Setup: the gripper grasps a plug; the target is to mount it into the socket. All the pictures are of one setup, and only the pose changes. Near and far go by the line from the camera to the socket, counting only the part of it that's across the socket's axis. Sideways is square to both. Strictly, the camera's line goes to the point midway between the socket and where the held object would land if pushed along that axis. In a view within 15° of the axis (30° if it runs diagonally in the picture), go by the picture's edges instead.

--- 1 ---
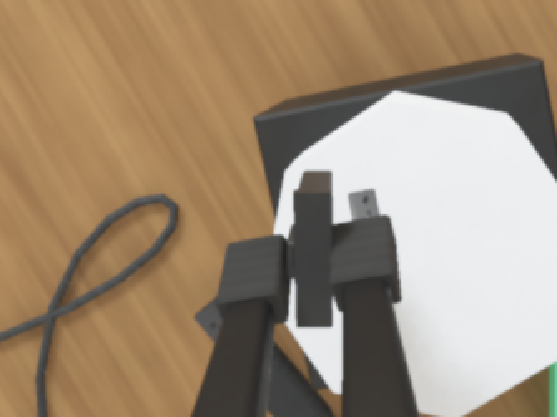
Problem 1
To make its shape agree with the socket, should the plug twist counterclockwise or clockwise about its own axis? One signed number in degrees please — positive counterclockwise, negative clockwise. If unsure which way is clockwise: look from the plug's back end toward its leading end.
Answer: +11
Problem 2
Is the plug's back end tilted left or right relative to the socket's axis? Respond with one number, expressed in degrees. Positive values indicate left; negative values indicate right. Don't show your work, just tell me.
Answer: -6
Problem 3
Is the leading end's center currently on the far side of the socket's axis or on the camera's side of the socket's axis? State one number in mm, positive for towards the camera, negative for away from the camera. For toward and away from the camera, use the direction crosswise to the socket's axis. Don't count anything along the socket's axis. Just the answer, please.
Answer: +4
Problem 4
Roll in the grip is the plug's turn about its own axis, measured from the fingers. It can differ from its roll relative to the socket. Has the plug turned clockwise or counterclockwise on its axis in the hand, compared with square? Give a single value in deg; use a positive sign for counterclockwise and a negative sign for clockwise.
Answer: -11
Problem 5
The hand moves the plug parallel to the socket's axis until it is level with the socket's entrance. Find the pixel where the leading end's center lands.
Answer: (328, 207)
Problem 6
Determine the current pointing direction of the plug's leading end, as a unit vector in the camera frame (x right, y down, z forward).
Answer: [0.02, -0.15, 0.99]
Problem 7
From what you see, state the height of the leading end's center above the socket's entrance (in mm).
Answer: 15 mm

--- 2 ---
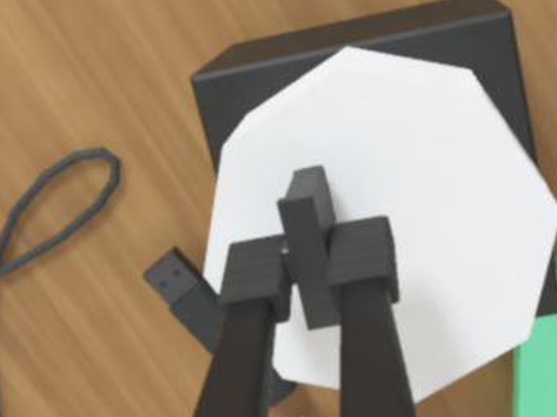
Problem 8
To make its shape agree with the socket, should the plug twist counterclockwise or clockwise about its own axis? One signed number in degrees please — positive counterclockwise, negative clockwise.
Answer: 0
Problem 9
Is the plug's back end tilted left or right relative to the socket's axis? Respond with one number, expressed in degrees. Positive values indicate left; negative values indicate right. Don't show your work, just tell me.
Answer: 0
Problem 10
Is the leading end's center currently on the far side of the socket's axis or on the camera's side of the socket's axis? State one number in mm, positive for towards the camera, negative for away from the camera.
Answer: 0
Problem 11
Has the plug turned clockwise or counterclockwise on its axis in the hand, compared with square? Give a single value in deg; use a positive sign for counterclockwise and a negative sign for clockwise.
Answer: 0
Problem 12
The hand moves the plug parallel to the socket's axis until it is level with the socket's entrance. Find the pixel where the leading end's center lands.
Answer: (320, 222)
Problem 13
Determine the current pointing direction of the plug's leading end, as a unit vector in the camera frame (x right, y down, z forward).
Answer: [0.06, -0.23, 0.97]
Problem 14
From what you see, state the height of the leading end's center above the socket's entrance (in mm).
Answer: 0 mm

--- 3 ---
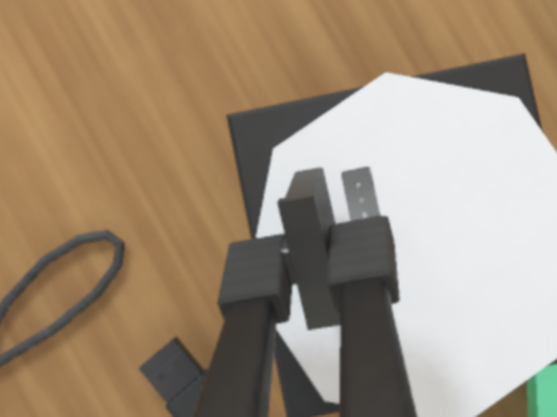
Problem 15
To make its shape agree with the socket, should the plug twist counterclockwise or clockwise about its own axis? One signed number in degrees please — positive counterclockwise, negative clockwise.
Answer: 0
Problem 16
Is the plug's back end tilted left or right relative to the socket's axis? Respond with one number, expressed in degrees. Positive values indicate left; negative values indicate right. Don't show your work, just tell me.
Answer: +5
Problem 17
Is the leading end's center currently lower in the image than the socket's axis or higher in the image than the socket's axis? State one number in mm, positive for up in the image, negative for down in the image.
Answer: +1
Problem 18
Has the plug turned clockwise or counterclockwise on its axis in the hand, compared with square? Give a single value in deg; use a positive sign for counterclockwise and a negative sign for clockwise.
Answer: 0
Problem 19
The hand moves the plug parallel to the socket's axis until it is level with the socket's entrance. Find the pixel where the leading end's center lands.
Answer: (320, 221)
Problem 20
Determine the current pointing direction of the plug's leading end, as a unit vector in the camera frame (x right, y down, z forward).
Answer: [0.06, -0.23, 0.97]
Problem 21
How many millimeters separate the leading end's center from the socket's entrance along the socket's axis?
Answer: Can't tell exactly when looking along the axis: probably 1 to 16 mm. A look from the side would help.

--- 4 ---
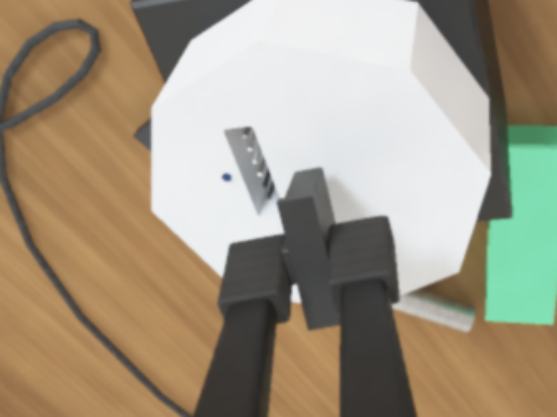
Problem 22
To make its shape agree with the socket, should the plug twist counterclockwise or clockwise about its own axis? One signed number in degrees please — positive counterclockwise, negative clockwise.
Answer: 0
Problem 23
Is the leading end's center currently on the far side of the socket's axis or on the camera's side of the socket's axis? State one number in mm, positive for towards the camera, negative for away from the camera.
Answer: -2
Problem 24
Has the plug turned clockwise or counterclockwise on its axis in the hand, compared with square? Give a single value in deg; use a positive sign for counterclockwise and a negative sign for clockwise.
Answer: 0
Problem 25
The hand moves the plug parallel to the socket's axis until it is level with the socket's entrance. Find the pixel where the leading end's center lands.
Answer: (325, 200)
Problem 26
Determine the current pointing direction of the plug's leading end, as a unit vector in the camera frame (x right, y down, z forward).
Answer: [0.06, -0.23, 0.97]
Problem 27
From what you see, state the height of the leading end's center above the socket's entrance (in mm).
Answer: 6 mm

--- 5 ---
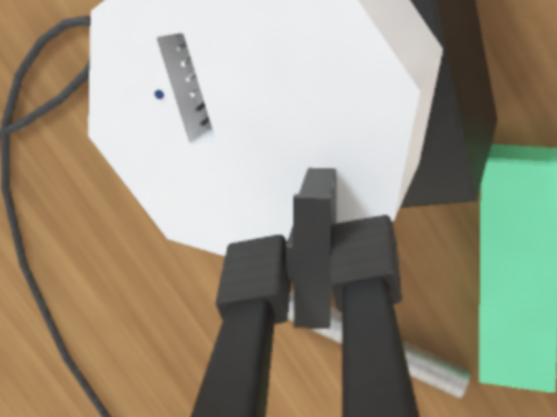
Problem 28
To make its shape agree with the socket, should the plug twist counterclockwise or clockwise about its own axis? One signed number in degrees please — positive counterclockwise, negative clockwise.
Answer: +13
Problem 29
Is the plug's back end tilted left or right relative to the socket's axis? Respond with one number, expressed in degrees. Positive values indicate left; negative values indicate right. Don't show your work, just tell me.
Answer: -4
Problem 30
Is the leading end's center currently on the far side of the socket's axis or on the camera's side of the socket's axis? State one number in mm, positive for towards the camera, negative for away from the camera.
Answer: 0
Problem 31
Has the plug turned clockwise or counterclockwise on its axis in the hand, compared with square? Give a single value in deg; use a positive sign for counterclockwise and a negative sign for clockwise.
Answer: -13
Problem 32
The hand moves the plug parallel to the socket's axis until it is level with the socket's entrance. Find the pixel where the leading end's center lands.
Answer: (325, 216)
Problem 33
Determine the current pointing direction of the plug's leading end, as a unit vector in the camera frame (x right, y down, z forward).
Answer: [0.06, -0.23, 0.97]
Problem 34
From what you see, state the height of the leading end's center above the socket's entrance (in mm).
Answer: 2 mm

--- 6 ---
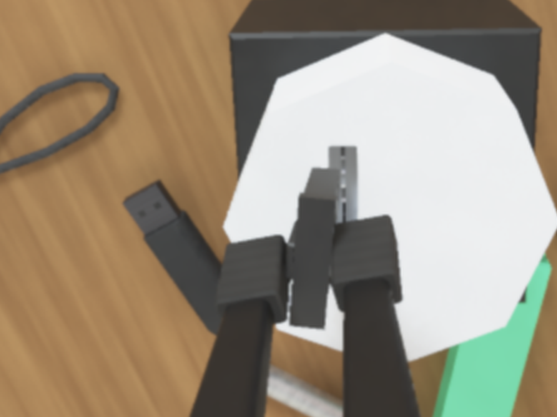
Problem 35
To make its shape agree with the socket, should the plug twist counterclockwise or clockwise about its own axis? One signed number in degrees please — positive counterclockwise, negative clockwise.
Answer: +6
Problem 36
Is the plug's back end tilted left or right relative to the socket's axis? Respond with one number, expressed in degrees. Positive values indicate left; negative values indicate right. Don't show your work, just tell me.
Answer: +3
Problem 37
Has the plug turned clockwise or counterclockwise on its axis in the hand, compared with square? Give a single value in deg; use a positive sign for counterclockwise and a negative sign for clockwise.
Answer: -17
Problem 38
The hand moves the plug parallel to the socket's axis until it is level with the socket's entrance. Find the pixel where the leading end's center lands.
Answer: (323, 196)
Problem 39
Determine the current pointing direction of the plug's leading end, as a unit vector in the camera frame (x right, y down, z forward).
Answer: [0.06, -0.23, 0.97]
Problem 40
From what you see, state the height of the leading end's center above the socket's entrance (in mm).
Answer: 12 mm

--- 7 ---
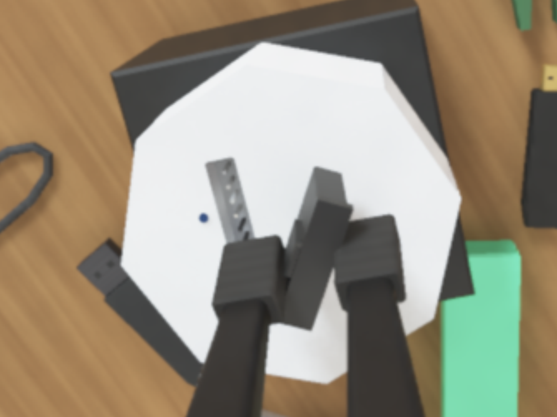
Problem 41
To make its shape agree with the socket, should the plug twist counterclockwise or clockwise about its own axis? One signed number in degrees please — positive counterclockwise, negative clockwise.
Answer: +30
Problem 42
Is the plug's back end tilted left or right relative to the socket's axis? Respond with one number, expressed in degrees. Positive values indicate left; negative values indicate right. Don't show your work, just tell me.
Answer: -5
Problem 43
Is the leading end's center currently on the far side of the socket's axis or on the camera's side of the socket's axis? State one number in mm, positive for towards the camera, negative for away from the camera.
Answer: +5
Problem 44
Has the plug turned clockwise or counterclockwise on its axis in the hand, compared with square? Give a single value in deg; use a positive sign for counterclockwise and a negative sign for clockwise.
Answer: -30
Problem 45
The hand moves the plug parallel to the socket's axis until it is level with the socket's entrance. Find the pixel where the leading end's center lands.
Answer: (313, 208)
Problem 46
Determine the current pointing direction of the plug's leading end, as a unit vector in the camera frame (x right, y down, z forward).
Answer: [-0.07, -0.27, 0.96]
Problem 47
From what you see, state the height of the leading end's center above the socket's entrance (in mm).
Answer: 6 mm

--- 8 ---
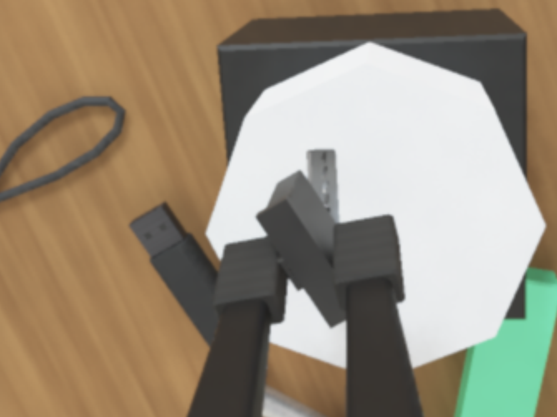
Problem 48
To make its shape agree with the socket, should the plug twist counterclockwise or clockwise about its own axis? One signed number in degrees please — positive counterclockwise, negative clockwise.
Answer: -29
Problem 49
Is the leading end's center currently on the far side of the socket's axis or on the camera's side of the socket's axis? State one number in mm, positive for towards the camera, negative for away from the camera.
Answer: 0
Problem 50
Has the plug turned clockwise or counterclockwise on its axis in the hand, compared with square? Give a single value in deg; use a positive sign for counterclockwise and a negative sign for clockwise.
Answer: +20
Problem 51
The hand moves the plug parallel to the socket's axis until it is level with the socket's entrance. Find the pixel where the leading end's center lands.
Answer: (324, 201)
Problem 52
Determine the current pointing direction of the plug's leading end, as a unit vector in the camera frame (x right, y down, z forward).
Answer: [0.06, -0.23, 0.97]
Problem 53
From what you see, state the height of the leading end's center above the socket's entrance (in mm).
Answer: 11 mm
